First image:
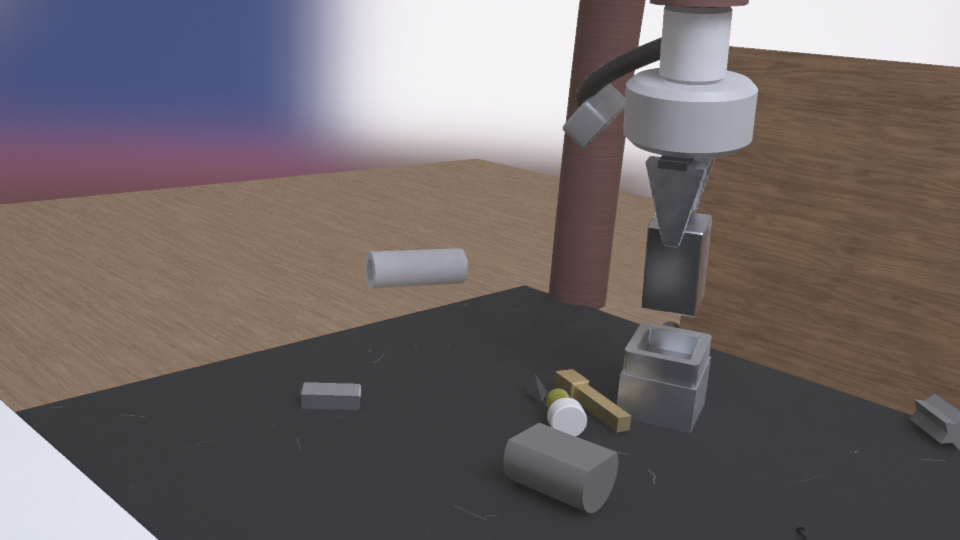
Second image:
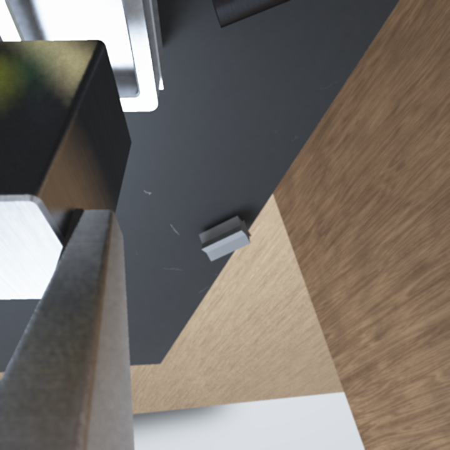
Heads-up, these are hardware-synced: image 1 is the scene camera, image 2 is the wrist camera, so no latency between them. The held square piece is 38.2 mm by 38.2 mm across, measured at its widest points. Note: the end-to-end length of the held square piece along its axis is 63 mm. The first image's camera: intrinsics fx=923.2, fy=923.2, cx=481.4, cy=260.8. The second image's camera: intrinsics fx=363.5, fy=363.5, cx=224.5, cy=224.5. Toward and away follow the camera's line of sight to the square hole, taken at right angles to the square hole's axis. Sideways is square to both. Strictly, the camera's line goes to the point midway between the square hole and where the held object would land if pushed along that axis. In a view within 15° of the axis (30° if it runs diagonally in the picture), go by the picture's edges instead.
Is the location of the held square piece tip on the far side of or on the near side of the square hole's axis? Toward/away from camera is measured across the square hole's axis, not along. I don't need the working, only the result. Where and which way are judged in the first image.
far side

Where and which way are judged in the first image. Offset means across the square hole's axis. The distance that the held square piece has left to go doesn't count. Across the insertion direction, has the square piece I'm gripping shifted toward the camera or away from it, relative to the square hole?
It has shifted away from the camera.

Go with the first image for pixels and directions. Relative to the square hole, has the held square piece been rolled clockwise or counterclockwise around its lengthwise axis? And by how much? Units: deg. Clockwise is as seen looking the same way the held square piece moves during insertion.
1.3 deg counterclockwise

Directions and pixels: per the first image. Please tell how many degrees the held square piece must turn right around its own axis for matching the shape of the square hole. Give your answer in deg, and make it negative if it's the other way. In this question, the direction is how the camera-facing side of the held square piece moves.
-1.3

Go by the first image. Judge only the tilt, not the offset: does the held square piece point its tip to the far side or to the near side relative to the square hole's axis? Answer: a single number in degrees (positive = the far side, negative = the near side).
1.8

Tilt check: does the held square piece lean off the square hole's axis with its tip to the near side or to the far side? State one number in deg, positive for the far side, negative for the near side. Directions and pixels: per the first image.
1.8
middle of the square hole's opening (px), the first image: (668,342)
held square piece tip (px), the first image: (673,301)
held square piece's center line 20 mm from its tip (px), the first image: (675,276)
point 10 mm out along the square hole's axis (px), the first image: (670,330)
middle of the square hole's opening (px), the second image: (79,51)
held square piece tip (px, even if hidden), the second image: (62,98)
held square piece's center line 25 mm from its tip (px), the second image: (39,147)
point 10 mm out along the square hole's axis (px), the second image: (74,64)
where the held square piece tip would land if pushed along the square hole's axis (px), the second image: (81,50)
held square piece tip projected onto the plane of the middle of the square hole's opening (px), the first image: (668,341)
